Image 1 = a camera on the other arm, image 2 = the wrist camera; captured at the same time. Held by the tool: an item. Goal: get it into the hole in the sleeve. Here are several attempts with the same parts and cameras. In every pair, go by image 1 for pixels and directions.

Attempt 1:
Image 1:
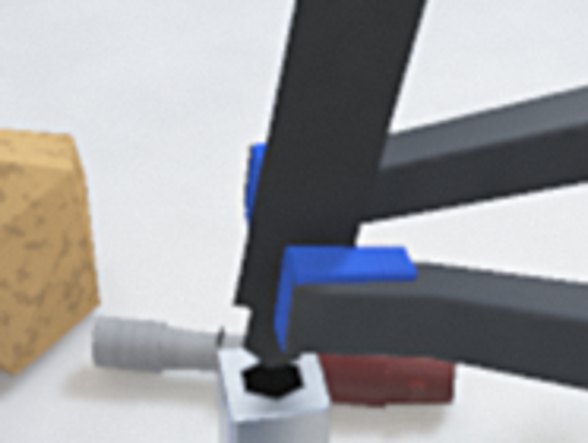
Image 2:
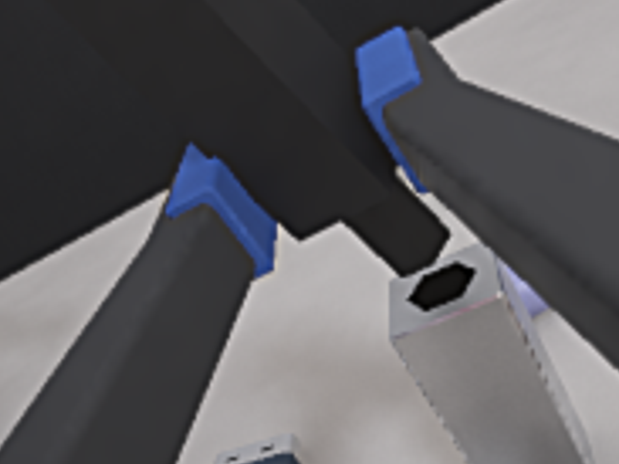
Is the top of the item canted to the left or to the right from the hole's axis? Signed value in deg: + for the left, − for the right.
-9
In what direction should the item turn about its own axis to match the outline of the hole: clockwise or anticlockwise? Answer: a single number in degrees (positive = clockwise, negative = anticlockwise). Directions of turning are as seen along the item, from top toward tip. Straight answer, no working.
-16
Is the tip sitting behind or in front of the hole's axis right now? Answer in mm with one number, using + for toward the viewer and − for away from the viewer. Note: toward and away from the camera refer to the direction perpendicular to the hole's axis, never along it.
-0.1

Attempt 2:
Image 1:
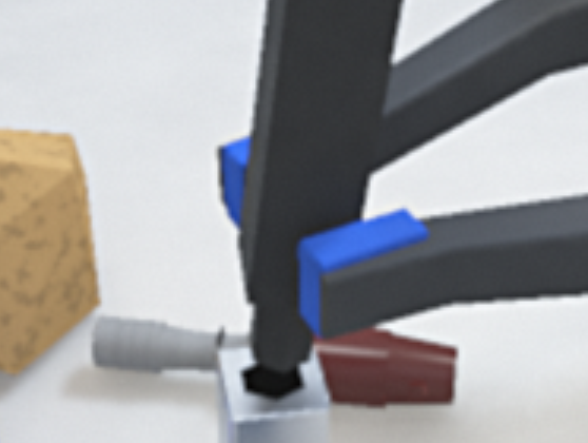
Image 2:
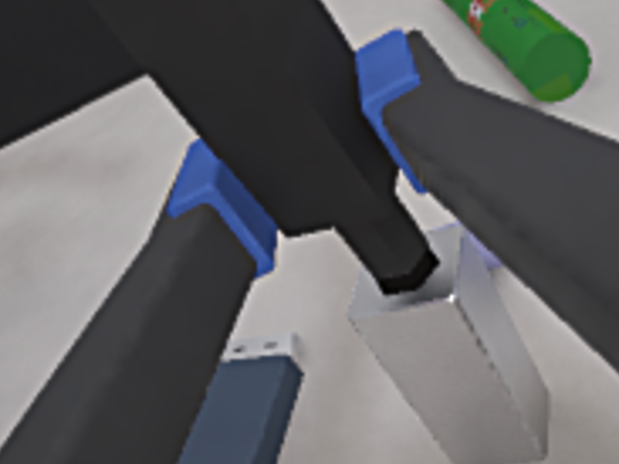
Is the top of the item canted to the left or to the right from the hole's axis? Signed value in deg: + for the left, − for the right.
-6
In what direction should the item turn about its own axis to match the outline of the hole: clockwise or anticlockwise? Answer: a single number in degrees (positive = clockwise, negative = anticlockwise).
-3
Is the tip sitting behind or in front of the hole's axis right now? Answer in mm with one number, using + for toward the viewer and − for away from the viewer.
-1.1
